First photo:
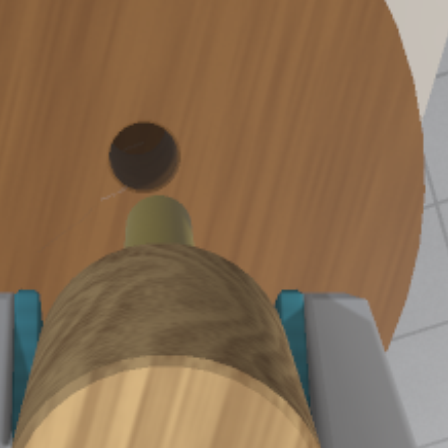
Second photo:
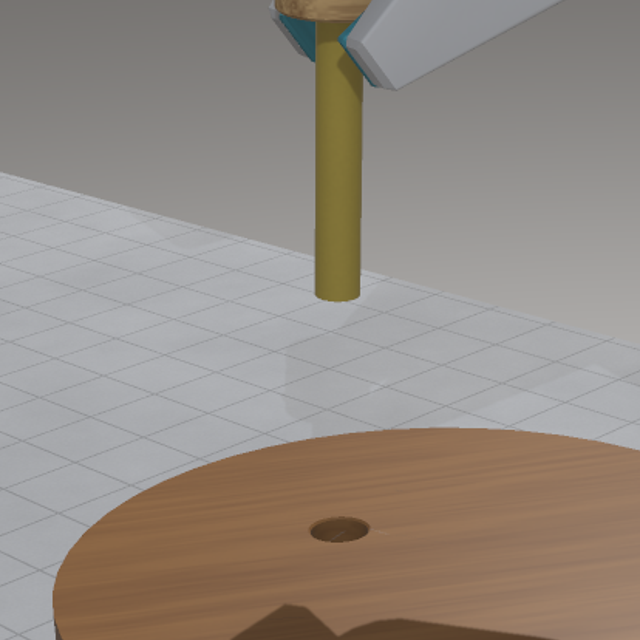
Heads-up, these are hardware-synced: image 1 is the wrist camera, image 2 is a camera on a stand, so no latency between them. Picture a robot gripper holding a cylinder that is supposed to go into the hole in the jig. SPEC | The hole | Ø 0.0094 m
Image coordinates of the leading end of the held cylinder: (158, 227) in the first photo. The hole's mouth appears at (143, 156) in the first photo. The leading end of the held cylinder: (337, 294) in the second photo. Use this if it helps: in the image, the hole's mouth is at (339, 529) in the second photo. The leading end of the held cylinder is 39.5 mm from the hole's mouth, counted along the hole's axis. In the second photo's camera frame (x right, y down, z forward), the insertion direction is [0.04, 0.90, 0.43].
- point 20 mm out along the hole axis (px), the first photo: (149, 182)
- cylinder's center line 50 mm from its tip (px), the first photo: (163, 393)
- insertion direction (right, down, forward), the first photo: [0.00, -0.22, 0.97]
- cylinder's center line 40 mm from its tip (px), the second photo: (339, 32)
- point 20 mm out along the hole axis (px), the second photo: (334, 414)
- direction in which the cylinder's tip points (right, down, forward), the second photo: [0.00, 0.89, 0.45]
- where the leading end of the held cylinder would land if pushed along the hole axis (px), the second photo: (346, 527)
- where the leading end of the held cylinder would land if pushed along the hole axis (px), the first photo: (144, 166)
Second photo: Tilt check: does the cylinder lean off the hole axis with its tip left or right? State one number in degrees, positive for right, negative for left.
-3
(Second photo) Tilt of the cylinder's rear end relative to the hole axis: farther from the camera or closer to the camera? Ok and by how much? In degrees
closer, 1°
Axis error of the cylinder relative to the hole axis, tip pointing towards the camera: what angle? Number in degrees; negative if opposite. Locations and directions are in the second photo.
-1
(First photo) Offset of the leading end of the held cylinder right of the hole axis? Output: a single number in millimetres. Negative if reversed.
0.2
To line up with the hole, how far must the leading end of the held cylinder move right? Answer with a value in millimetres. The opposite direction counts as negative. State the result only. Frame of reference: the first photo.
-0.2
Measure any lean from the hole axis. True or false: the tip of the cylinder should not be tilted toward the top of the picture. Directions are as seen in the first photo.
True
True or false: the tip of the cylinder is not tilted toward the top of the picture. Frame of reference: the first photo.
False
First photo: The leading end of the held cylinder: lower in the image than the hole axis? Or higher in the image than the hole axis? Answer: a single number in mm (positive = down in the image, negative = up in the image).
1.4
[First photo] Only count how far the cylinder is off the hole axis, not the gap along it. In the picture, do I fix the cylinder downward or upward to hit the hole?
Fix it upward in the picture.
